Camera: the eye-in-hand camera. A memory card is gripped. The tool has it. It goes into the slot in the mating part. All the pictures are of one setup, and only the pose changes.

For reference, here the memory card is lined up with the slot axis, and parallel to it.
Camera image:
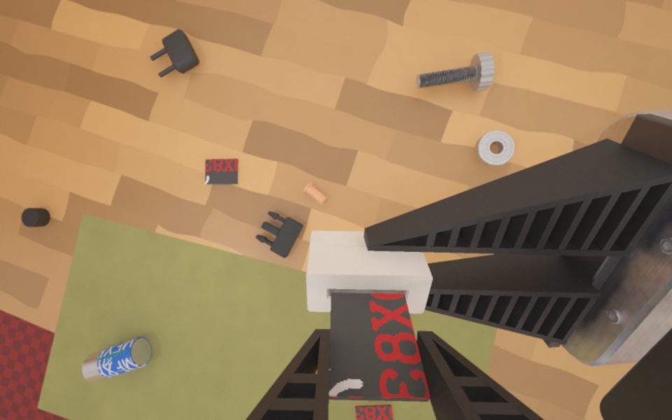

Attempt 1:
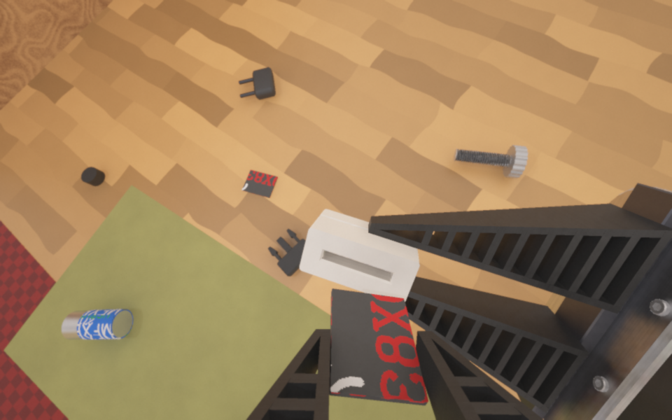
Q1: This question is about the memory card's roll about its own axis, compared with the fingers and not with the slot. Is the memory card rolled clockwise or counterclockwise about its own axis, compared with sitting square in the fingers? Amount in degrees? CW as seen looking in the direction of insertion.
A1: clockwise, 10°
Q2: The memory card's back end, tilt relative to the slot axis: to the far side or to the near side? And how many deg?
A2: far side, 13°
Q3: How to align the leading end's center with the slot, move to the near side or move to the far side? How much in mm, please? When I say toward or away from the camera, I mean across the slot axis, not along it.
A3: near side, 4.3 mm
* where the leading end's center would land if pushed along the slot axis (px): (370, 281)
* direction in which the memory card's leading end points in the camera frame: [0.01, -0.54, 0.84]

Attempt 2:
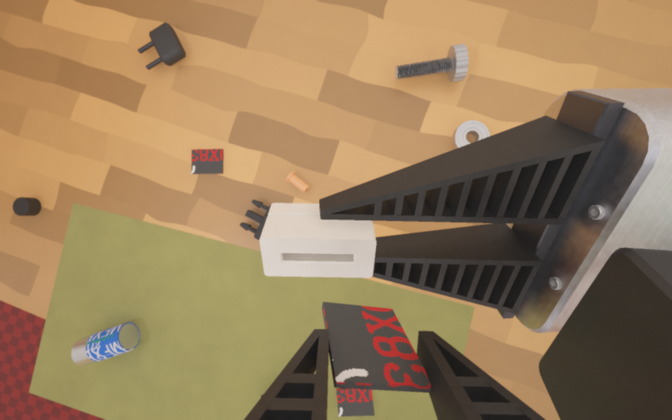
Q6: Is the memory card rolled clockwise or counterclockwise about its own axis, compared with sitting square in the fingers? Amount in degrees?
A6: clockwise, 10°
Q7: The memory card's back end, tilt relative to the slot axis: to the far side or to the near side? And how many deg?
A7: near side, 17°
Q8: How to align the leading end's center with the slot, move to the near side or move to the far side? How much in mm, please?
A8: near side, 9.8 mm
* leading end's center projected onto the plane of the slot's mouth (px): (355, 278)
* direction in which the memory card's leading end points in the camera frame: [-0.12, -0.28, 0.95]

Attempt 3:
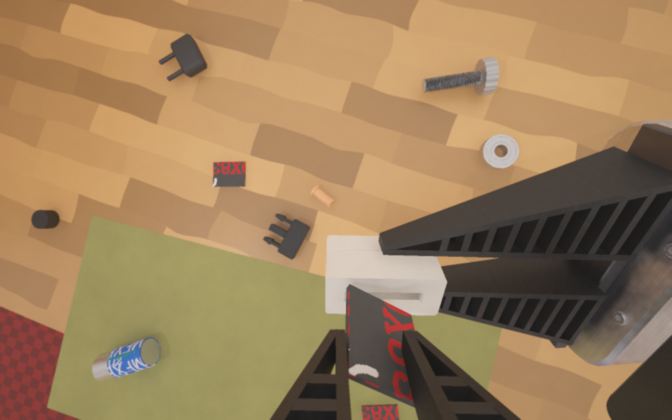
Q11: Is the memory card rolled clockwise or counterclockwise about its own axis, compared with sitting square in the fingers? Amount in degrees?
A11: clockwise, 29°
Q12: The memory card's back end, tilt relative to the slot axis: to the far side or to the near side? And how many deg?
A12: near side, 9°
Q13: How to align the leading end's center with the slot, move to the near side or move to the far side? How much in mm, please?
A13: far side, 1.7 mm
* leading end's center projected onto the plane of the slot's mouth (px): (378, 294)
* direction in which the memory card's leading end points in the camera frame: [0.06, -0.42, 0.91]

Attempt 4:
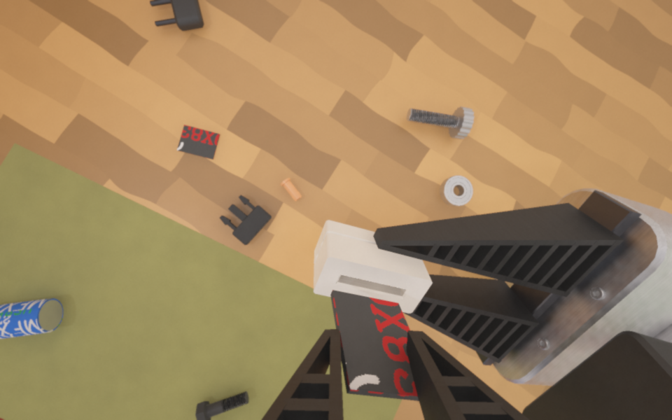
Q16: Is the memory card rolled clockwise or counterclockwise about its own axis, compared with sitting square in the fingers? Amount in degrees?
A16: clockwise, 20°
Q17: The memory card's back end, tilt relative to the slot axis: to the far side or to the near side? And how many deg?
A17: near side, 2°
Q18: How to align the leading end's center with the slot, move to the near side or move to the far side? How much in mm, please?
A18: far side, 4.2 mm
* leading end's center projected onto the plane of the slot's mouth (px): (362, 280)
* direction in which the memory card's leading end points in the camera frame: [-0.12, -0.47, 0.87]

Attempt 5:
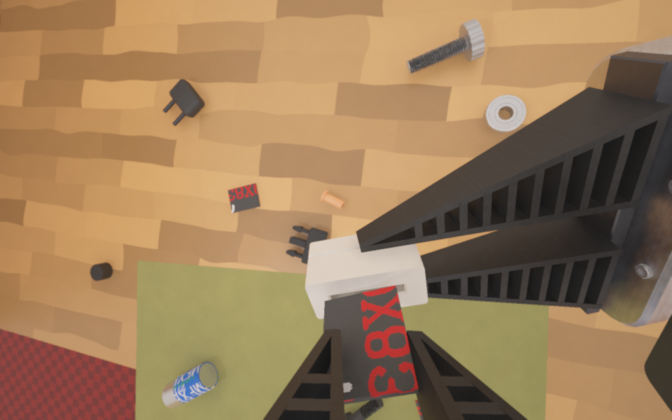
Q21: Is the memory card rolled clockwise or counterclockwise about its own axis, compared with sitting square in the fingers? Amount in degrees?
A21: counterclockwise, 19°
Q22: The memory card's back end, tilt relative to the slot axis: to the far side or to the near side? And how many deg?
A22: 0°
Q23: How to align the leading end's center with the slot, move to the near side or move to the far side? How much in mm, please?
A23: far side, 3.5 mm
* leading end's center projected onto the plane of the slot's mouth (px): (359, 288)
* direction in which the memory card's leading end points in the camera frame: [0.01, -0.54, 0.84]

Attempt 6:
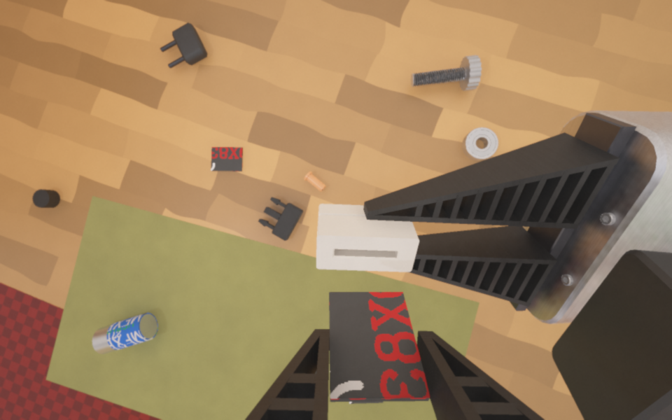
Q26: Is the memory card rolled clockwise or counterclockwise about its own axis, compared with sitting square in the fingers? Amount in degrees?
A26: 0°
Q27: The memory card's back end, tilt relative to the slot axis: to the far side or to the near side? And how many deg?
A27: far side, 1°
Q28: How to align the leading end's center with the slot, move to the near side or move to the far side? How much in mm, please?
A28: far side, 4.9 mm
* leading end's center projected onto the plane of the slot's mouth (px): (360, 245)
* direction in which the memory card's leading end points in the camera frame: [-0.01, -0.57, 0.82]

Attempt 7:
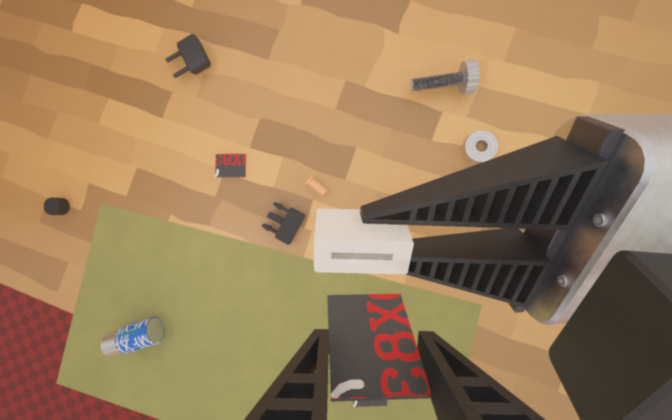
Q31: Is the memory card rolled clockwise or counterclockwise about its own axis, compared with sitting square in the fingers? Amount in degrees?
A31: 0°
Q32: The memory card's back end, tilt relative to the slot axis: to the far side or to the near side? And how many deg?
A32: near side, 1°
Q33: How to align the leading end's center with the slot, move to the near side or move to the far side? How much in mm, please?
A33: far side, 6.6 mm
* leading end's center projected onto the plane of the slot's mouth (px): (358, 245)
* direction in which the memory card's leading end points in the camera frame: [-0.04, -0.52, 0.85]
